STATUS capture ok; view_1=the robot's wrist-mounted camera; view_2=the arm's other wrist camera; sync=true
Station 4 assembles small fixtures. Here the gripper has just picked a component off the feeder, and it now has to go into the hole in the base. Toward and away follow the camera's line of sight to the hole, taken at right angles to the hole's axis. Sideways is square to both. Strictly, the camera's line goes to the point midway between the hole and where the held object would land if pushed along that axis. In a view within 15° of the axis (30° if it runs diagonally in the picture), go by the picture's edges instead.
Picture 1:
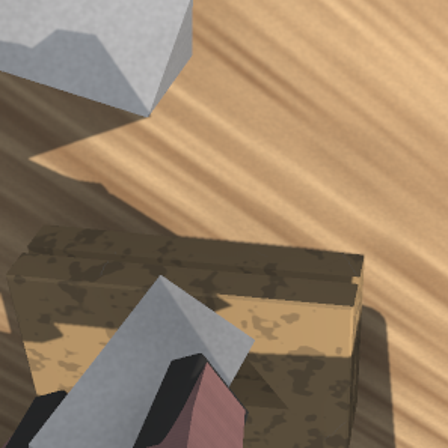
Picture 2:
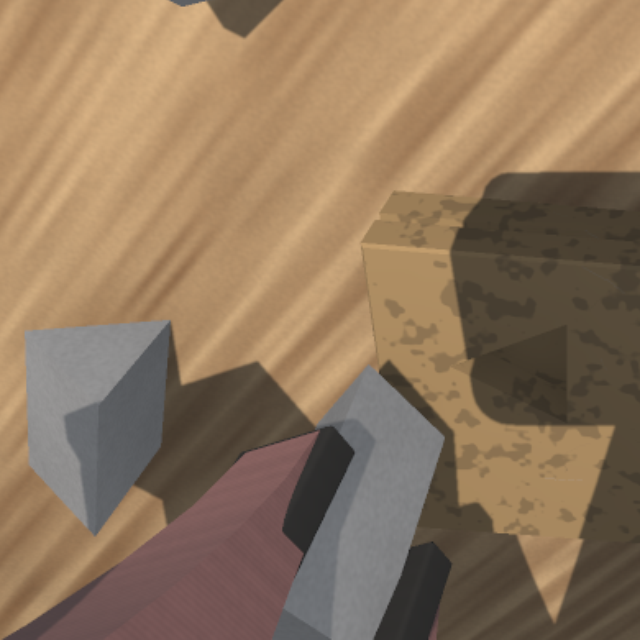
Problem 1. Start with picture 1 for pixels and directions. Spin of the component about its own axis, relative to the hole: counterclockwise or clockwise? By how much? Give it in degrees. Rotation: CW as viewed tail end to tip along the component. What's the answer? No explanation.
Counterclockwise, 27°
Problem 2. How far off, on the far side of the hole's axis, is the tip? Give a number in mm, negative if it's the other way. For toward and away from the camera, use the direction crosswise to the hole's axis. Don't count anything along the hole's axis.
-16.5
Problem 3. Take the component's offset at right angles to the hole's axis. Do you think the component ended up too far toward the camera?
Yes
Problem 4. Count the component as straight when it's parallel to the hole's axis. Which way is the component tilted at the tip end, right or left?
Right
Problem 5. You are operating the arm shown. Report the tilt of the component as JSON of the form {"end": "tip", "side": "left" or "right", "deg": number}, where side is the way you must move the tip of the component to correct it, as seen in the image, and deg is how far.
{"end": "tip", "side": "left", "deg": 9}
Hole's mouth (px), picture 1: (235, 384)
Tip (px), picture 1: (193, 323)
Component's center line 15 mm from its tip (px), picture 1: (137, 406)
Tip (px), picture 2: (377, 409)
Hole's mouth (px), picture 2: (528, 372)
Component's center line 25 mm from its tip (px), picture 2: (298, 608)
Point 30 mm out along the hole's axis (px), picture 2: (465, 580)
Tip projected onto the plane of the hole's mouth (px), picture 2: (389, 384)
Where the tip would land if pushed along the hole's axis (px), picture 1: (203, 301)
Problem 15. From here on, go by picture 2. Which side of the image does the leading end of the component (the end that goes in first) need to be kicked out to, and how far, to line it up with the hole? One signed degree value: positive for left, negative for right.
-3°
